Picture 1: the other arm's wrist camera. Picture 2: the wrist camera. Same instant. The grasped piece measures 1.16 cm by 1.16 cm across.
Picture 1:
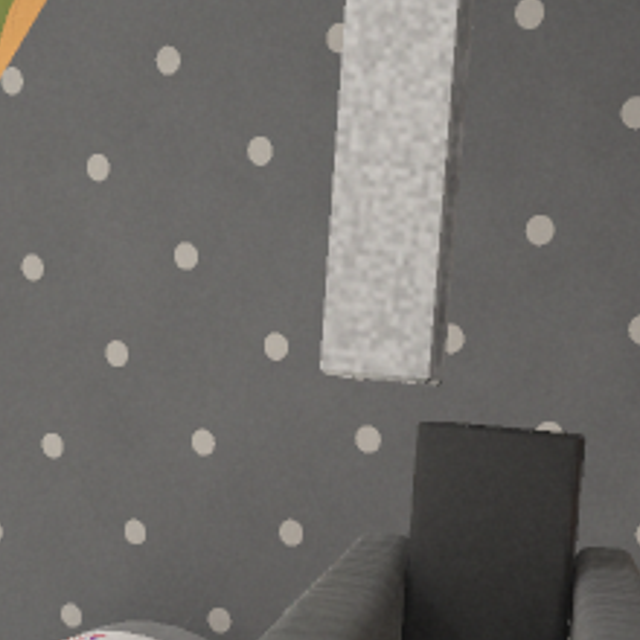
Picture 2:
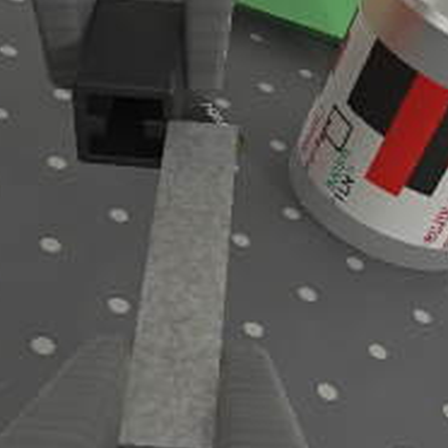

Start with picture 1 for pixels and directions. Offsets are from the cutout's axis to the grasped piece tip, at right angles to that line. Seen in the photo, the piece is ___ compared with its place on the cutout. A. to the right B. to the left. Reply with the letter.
B
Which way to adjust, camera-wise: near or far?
Near.
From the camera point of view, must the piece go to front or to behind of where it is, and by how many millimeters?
To front, 2 mm
